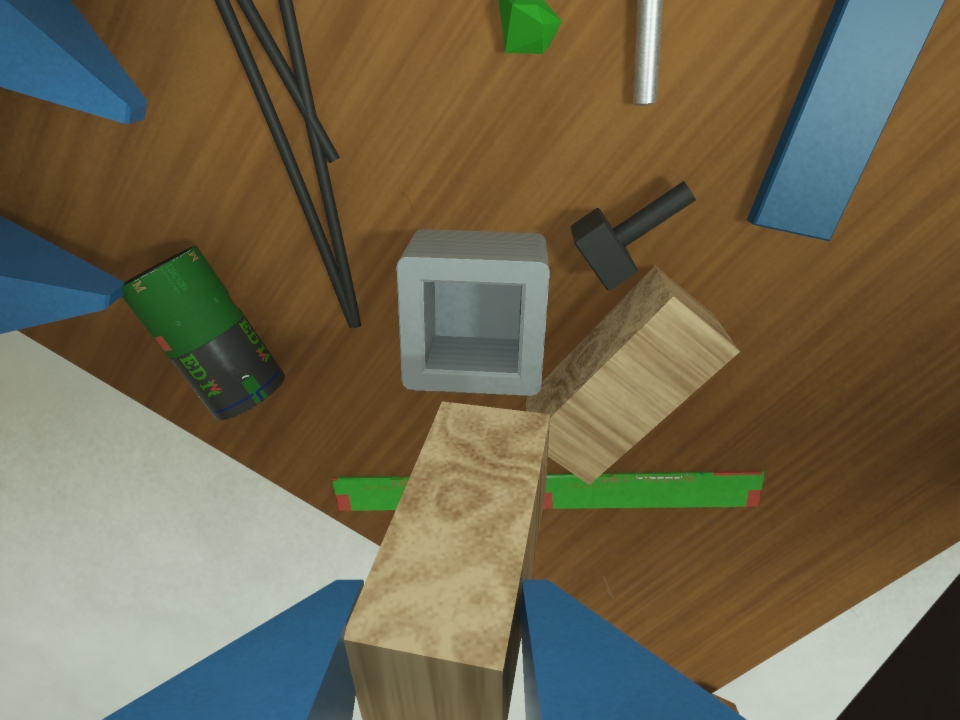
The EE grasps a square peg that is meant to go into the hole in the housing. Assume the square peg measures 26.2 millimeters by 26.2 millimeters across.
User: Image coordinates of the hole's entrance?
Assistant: (471, 330)
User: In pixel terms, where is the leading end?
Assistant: (495, 448)
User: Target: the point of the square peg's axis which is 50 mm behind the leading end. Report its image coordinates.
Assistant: (444, 632)
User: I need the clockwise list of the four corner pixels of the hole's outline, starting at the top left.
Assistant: (422, 282), (522, 287), (517, 374), (424, 370)
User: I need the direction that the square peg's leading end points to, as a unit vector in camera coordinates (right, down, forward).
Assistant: [0.21, -0.56, 0.80]
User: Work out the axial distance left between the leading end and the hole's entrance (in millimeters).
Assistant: 30 mm
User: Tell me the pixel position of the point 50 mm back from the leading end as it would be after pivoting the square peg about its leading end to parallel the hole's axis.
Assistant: (484, 614)
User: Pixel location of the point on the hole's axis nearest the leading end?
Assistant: (462, 383)
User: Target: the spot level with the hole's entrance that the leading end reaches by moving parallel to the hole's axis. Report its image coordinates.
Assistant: (499, 388)
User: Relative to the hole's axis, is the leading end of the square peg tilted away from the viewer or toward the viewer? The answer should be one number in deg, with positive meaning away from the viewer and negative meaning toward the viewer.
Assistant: -8.1
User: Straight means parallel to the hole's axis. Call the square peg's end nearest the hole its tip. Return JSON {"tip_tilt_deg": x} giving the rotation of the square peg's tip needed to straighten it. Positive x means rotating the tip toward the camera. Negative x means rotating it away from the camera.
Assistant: {"tip_tilt_deg": -8.1}
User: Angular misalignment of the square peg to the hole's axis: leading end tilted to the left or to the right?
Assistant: Right
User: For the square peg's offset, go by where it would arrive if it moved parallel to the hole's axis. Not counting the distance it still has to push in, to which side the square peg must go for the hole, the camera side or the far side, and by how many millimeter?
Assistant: To the camera side, 17 mm.
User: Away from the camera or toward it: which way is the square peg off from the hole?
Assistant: away
